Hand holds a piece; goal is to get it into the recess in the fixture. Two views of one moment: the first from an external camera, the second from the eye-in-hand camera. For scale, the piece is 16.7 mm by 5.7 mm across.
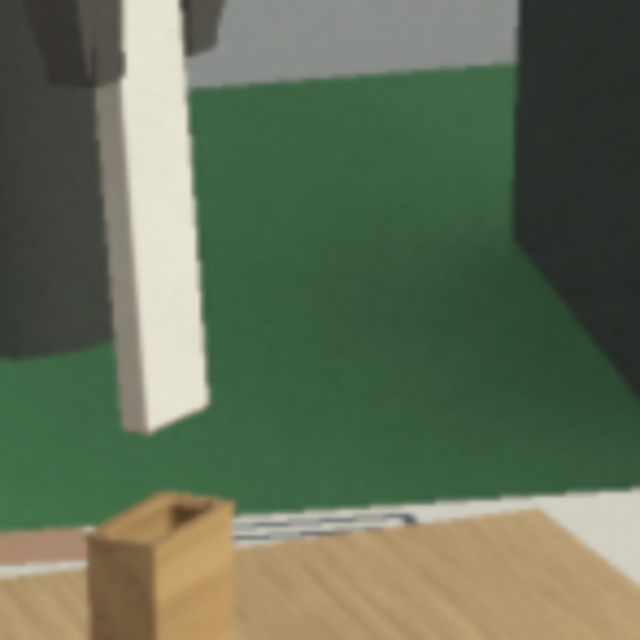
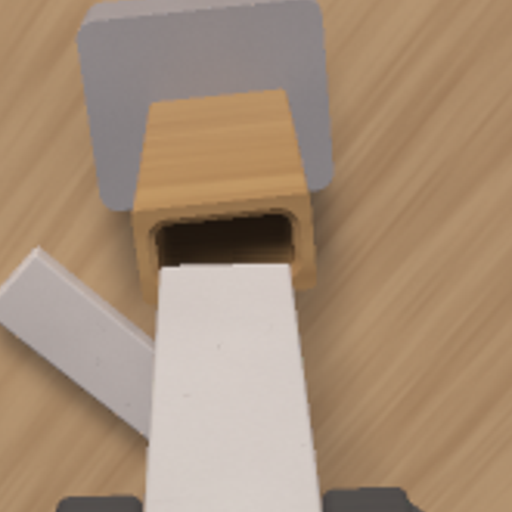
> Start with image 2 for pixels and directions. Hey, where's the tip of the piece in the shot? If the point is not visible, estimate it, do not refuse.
(225, 282)
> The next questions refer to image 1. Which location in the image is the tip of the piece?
(165, 419)
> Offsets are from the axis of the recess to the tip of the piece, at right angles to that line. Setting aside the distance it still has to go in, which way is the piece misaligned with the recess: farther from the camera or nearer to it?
Nearer
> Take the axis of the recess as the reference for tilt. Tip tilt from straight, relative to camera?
2° toward the camera.
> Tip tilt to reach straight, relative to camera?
2° away from the camera.
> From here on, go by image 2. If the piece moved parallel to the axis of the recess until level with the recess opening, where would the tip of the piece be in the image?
(224, 240)
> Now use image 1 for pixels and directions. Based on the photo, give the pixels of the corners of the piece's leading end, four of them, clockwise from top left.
(127, 431), (181, 406), (202, 408), (148, 433)
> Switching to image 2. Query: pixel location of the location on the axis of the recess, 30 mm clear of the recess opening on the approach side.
(228, 330)
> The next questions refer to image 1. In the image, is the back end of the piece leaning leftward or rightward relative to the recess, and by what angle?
Leftward, 3°
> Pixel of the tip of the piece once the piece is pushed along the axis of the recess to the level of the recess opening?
(167, 519)
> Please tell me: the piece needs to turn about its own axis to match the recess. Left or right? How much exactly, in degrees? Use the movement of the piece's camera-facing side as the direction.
4° right
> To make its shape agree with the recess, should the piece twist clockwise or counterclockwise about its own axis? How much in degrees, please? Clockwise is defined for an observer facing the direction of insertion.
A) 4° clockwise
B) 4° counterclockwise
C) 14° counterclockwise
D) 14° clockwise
B
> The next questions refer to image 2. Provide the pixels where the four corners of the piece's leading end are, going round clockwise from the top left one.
(165, 269), (284, 266), (284, 296), (167, 299)
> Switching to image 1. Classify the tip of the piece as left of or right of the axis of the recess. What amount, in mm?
1.2 mm right
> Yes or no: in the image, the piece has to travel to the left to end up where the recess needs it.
Yes
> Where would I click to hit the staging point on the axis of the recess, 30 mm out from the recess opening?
(155, 342)
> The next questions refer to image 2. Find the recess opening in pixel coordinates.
(225, 250)
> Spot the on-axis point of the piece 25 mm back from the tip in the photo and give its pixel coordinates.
(228, 371)
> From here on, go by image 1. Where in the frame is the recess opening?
(159, 518)
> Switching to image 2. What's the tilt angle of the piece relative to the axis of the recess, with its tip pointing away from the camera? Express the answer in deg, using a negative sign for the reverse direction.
-4
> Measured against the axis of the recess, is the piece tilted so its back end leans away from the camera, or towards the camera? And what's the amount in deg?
4° away
